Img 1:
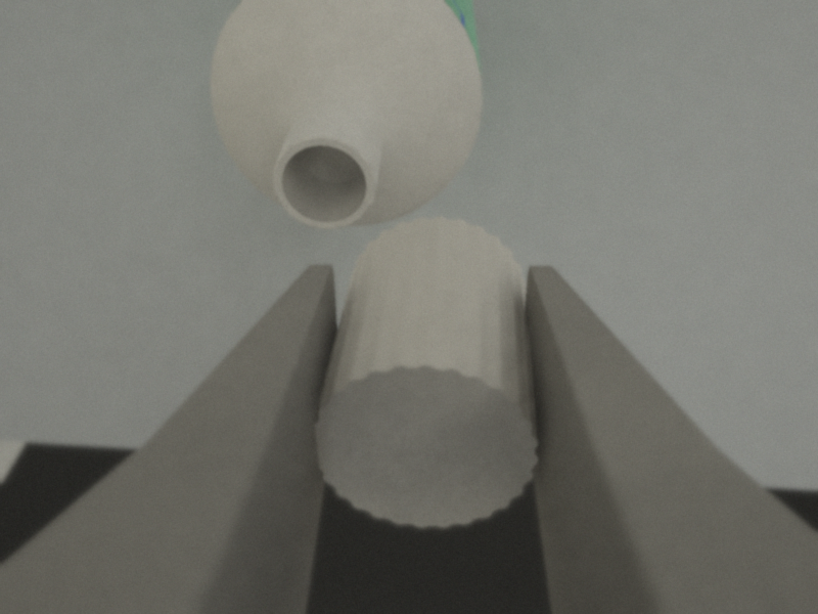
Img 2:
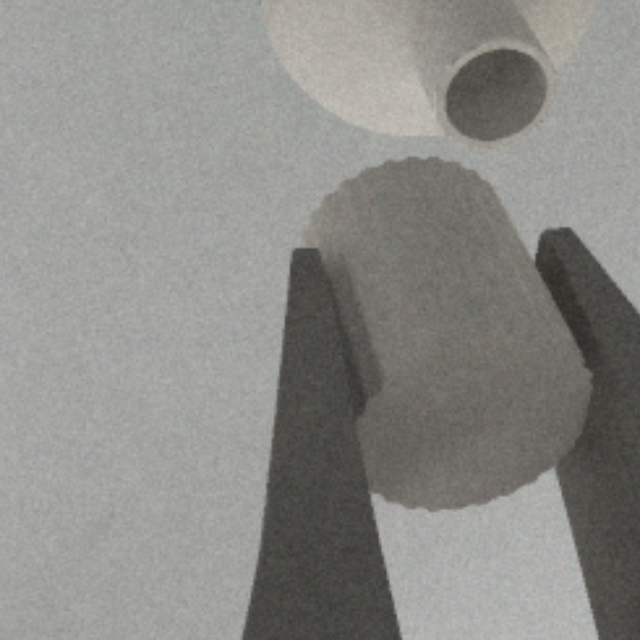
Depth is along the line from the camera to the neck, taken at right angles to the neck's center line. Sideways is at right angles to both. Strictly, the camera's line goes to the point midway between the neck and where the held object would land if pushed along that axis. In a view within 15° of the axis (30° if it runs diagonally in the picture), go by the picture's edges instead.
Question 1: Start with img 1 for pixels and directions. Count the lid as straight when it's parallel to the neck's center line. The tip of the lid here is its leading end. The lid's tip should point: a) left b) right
a
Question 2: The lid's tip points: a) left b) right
b
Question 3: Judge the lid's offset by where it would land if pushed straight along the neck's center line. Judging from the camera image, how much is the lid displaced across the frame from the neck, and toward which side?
19.6 mm toward the right
